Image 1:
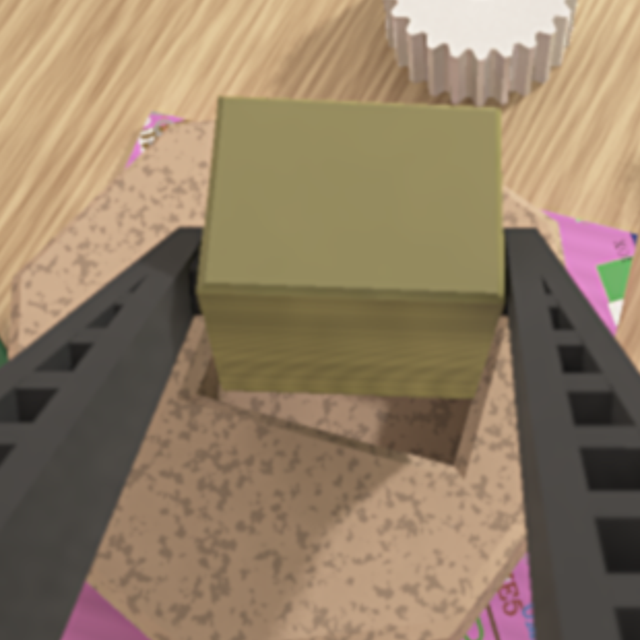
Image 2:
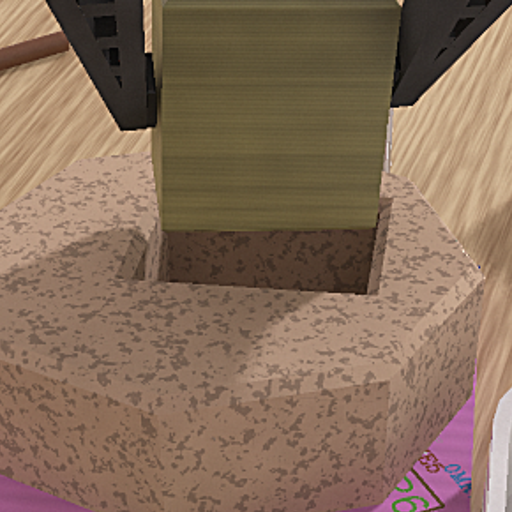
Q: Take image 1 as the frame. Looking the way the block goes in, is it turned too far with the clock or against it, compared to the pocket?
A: Against it
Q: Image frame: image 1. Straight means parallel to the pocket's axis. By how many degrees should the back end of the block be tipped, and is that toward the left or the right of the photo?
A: 3°, toward the left.
